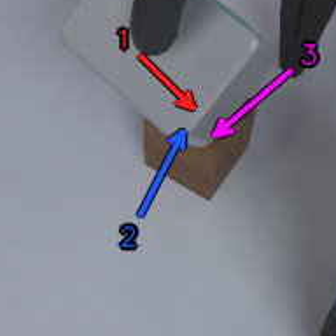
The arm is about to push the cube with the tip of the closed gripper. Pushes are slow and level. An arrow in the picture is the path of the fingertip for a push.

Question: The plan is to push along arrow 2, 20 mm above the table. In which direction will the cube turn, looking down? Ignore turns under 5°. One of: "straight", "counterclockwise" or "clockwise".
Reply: clockwise
